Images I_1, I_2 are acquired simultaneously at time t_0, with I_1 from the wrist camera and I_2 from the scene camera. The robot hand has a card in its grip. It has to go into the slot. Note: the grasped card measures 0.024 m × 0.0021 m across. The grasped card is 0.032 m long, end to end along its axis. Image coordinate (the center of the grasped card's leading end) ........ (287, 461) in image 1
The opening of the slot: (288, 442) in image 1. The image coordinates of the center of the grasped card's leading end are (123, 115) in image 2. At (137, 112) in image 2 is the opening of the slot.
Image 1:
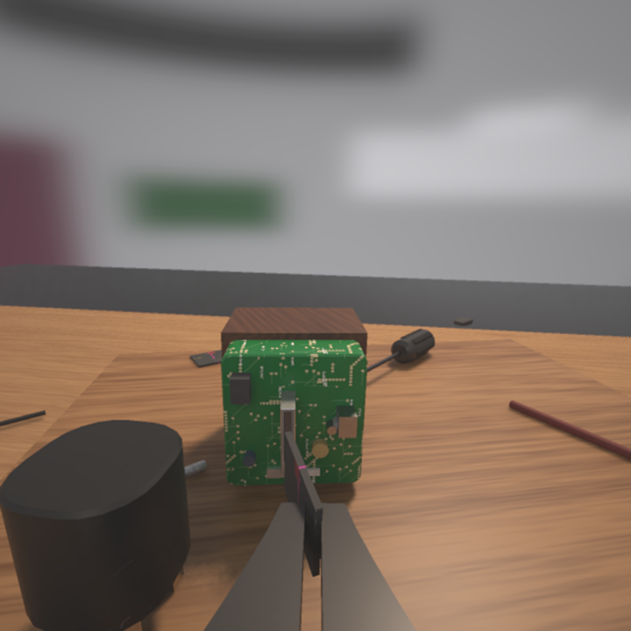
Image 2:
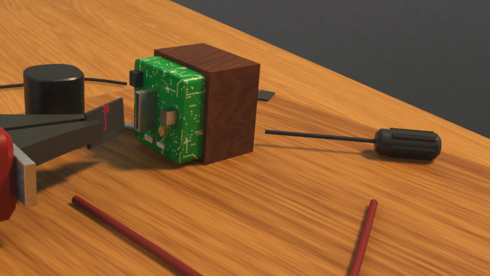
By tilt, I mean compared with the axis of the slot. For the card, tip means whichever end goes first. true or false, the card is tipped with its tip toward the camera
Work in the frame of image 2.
false

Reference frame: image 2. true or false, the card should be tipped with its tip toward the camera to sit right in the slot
true

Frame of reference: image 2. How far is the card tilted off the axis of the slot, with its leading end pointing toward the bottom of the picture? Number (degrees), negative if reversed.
-10.2

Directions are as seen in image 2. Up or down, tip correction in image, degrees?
Down 10.2°

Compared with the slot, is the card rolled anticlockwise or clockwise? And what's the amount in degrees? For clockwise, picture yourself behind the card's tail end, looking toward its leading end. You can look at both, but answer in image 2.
0.2° anticlockwise
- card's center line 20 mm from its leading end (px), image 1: (304, 508)
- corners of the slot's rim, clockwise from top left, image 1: (284, 412), (292, 411), (291, 471), (284, 471)
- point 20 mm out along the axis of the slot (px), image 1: (287, 480)
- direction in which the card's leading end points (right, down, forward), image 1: [-0.31, -0.33, 0.89]
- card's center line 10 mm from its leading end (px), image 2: (112, 120)
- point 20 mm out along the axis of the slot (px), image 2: (110, 117)
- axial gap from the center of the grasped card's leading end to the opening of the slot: 10.8 mm
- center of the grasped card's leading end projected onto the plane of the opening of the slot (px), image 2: (137, 112)
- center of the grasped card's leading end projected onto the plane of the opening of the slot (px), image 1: (288, 442)
